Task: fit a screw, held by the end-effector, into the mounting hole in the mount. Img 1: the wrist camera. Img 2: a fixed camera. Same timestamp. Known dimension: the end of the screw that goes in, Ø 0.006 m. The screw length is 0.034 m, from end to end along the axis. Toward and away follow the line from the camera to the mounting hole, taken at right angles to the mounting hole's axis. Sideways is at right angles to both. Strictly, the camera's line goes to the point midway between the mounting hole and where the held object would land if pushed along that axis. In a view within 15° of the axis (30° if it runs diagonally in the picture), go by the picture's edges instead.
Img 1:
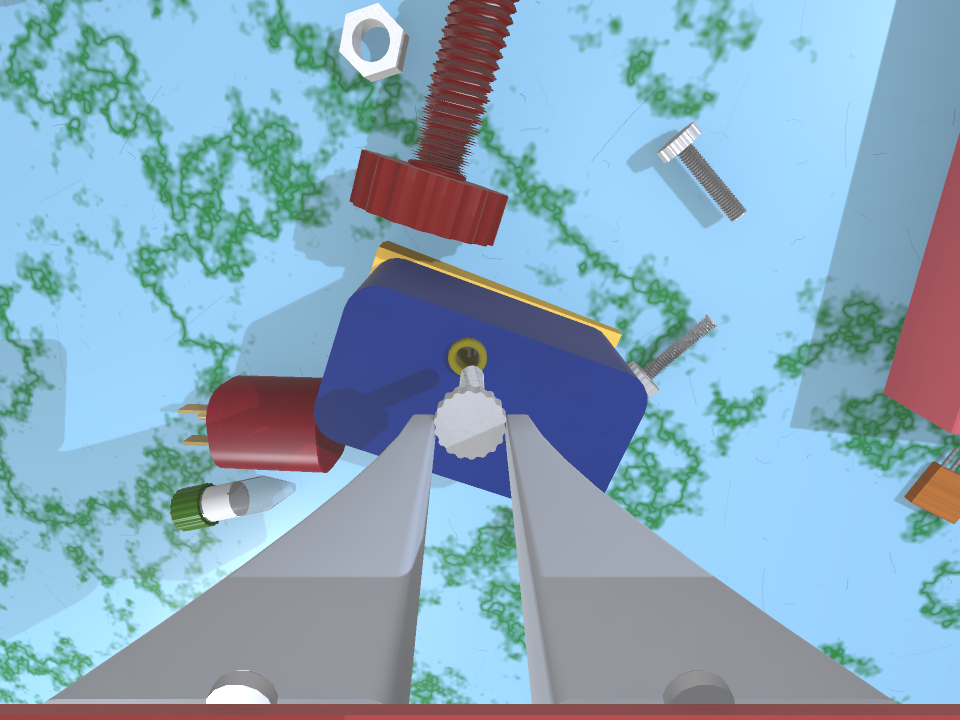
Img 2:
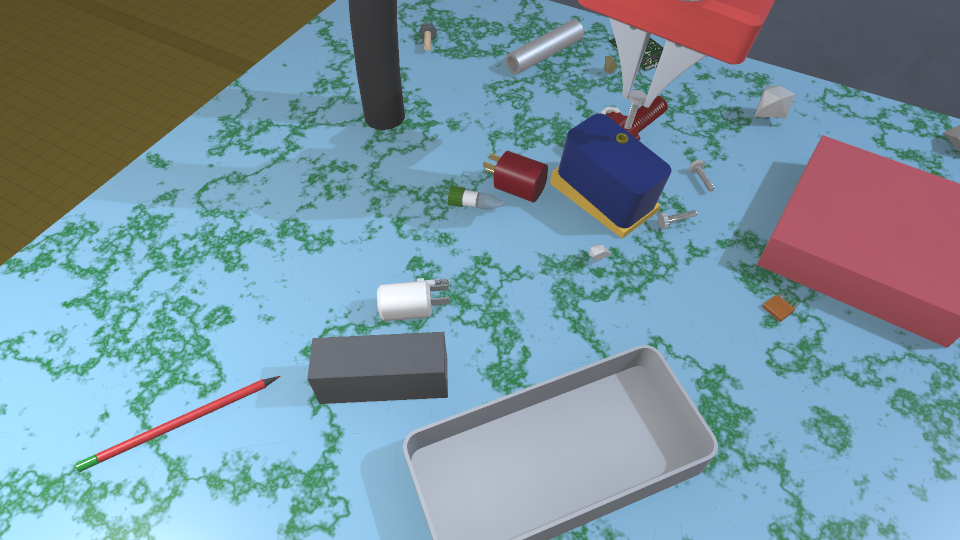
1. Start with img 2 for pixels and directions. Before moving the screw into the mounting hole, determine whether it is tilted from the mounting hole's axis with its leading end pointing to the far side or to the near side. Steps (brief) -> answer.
Leading end at (627, 126)
30 mm back along its center line: (637, 99)
If it were straight, that would be at (637, 100)
The difference has a component of 1.4 px to the far side
At about 0.84 px/mm, that's 1.4 / 0.84 = 1.7 mm
Its back end leans asin(1.7 / 30) = 3° that way, so its leading end points to the near side
=> near side
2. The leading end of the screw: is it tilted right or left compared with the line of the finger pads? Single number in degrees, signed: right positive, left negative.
+1
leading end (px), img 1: (472, 376)
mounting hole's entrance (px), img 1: (467, 358)
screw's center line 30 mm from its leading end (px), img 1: (470, 419)
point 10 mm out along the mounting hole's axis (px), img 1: (467, 371)
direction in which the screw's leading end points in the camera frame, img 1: [0.01, -0.26, 0.96]
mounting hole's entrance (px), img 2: (622, 137)
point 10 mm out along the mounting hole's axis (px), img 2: (625, 129)
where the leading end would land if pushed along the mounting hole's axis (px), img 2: (623, 138)
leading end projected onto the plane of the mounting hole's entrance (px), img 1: (472, 359)
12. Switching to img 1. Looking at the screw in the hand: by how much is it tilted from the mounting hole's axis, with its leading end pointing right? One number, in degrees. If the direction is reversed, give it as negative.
+1
